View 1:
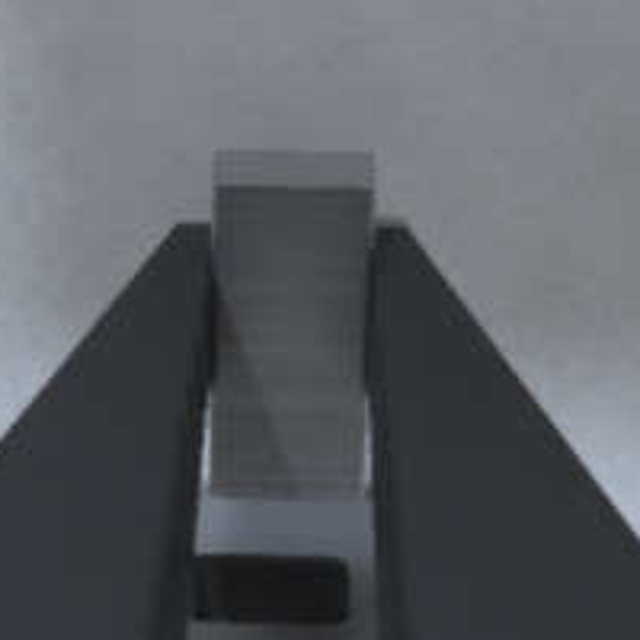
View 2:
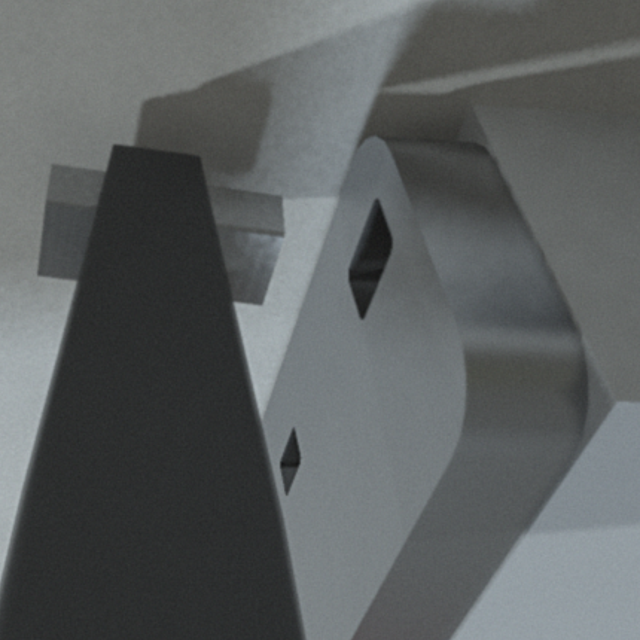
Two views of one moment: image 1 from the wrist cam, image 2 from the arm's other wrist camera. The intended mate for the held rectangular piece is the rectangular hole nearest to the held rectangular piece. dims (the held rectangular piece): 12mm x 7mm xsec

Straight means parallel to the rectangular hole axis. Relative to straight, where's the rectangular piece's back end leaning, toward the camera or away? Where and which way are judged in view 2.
It's leaning away from the camera.

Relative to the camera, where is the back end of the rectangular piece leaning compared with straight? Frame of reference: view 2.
Away from the camera

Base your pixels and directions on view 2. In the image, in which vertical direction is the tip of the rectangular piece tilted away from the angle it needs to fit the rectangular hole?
Down

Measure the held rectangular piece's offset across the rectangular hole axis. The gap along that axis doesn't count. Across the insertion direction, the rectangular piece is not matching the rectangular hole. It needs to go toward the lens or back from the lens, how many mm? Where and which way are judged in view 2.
Back from the lens, 1.5 mm.
